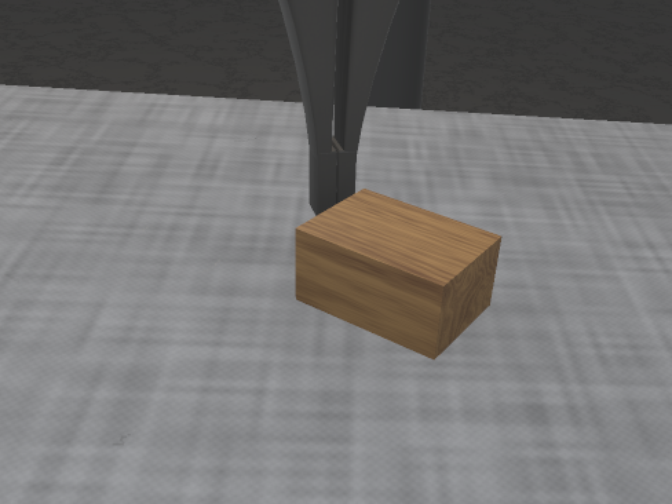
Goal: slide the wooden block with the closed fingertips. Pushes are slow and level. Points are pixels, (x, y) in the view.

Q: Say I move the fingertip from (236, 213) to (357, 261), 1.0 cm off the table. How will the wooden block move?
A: It slides along with almost no turn.
